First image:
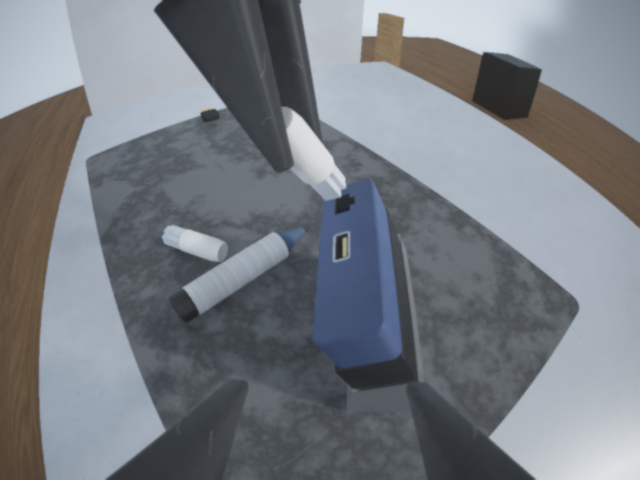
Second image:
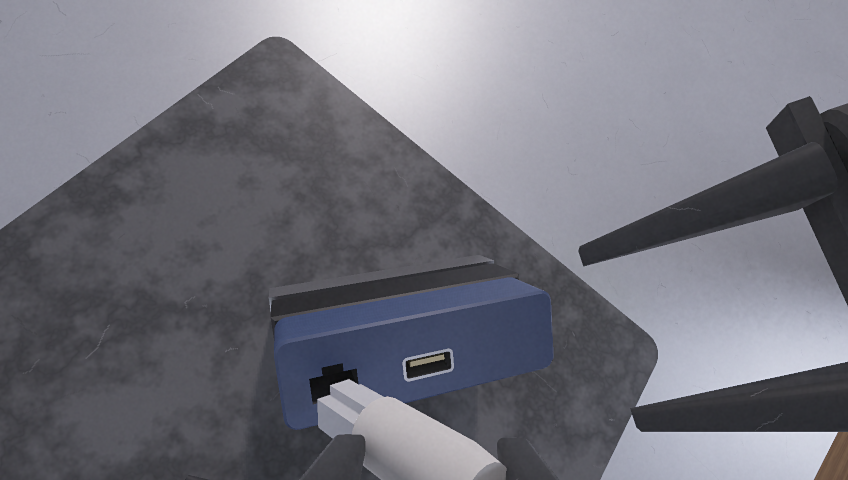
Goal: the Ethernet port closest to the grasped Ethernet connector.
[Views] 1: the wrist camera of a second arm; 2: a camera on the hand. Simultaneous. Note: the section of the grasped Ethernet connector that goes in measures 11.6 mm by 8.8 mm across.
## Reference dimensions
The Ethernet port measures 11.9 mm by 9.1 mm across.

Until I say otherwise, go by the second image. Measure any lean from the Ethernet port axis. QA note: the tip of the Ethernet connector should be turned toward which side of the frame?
Right
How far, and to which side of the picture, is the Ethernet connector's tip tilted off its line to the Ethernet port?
24° to the left
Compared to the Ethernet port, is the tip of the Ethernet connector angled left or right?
Left.
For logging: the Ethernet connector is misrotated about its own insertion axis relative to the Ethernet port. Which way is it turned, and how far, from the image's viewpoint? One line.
clockwise 6 degrees
